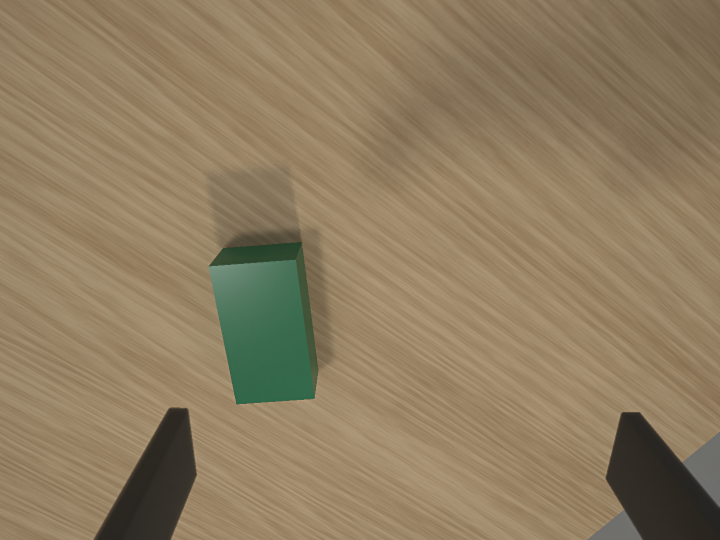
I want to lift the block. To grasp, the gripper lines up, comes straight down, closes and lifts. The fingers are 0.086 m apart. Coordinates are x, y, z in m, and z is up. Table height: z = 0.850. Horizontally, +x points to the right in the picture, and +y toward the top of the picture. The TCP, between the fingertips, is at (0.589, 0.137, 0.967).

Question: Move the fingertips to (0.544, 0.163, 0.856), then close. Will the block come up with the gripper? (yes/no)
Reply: no

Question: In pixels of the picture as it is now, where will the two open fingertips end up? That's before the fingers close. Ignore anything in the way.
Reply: (158, 196) and (376, 199)

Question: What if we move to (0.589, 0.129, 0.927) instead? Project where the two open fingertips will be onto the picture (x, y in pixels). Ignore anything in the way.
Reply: (240, 369) and (539, 372)

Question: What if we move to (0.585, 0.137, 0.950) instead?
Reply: (201, 391) and (562, 395)
